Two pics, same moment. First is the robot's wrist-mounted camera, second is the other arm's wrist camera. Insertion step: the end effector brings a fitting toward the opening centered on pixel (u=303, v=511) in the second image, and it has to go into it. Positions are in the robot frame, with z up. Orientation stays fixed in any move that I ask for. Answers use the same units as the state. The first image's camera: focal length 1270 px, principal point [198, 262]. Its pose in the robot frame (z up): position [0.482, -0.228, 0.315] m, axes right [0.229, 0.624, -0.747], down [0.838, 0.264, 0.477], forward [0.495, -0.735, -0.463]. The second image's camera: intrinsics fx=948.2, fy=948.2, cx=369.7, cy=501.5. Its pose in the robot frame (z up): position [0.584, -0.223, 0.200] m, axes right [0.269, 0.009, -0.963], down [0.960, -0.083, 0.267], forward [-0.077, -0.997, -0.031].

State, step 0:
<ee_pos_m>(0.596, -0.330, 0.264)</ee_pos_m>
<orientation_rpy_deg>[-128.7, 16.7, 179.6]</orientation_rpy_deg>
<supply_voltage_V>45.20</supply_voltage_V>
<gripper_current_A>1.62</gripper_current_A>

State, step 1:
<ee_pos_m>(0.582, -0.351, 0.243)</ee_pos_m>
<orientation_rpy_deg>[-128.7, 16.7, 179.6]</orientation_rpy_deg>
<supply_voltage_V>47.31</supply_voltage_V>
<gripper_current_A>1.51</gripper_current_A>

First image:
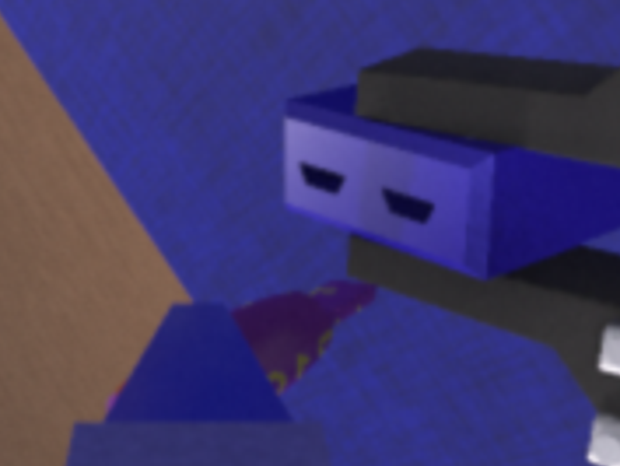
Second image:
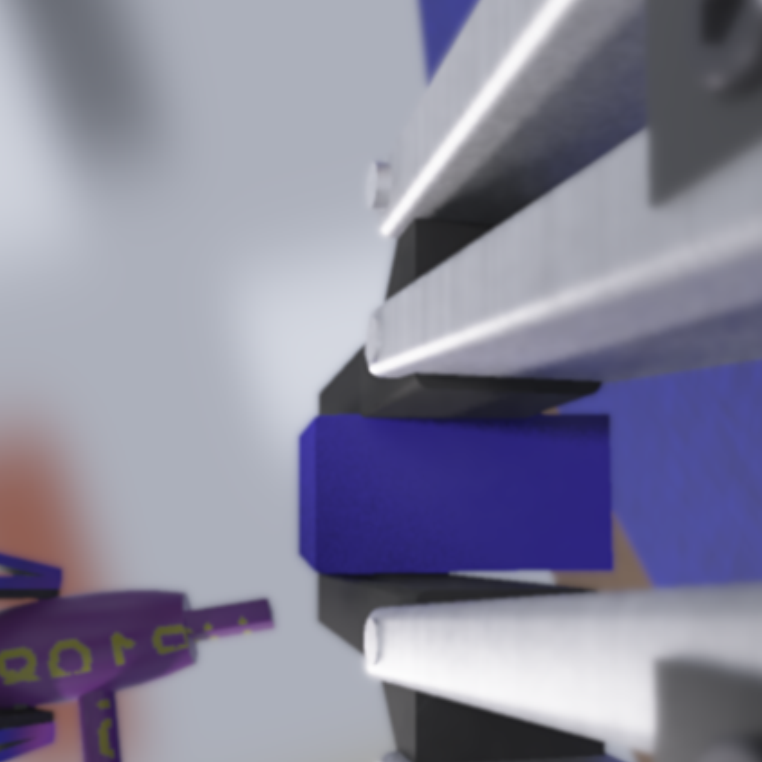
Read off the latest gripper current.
1.51 A
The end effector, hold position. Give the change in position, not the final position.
(0.000, 0.000, 0.000)
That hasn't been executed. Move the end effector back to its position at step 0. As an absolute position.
(0.596, -0.330, 0.264)
